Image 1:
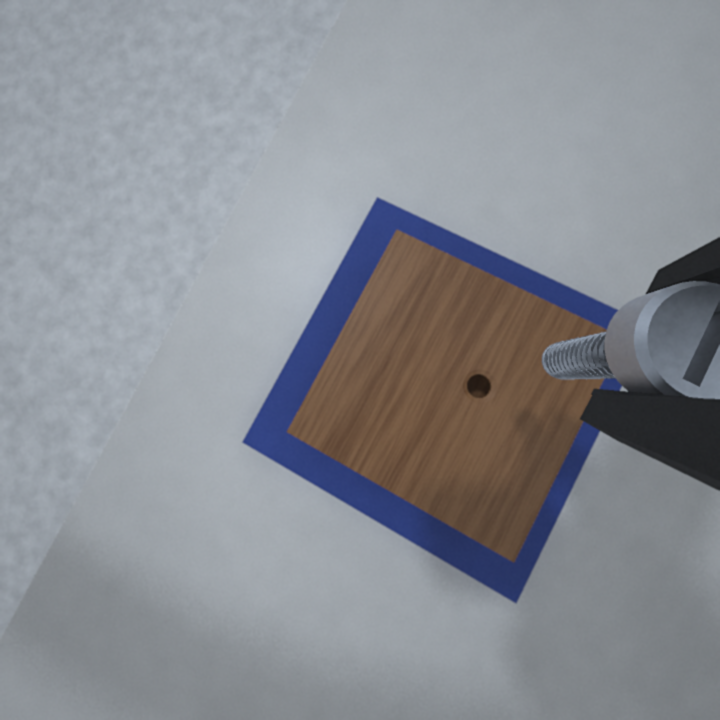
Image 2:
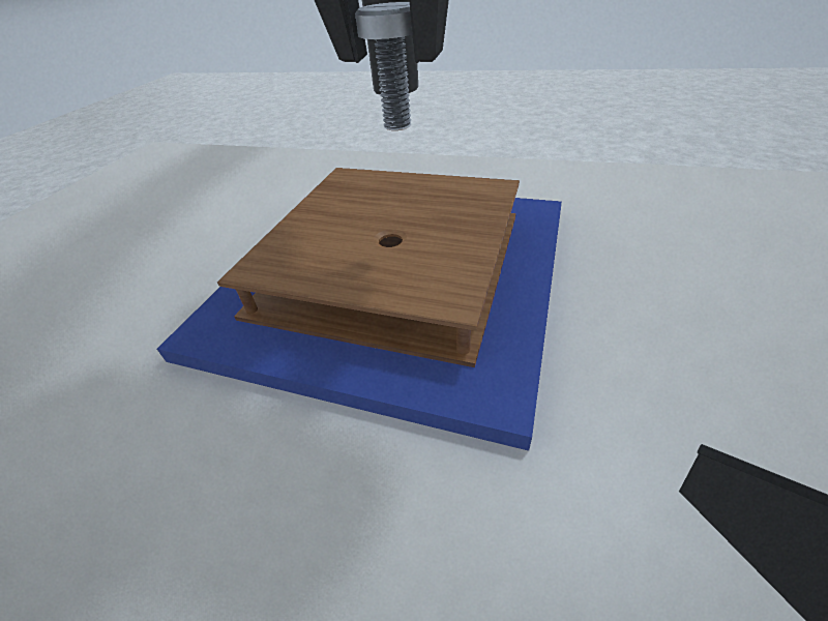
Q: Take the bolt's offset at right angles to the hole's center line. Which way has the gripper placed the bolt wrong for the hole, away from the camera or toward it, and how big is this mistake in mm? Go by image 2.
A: Toward the camera, 4.1 mm.
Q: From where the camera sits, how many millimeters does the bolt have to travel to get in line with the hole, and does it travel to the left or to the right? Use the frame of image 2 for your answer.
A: 7.8 mm, to the left
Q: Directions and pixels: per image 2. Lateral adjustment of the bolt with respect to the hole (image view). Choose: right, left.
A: Left
